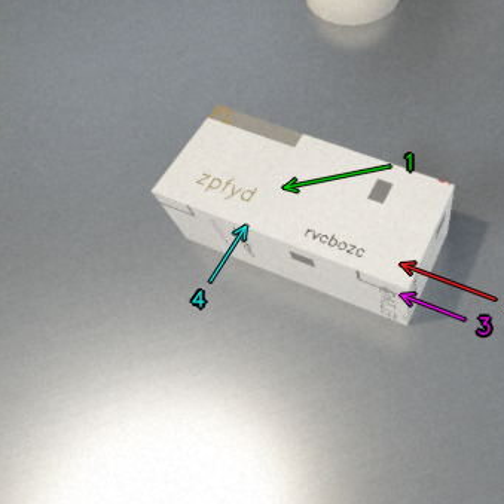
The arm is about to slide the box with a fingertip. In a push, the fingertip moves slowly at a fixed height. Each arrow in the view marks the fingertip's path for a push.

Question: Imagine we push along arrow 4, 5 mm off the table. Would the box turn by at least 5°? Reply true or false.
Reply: true
